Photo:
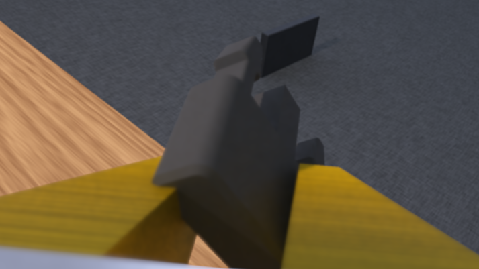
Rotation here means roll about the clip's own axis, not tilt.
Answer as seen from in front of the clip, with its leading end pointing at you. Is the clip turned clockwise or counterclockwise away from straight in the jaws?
Clockwise
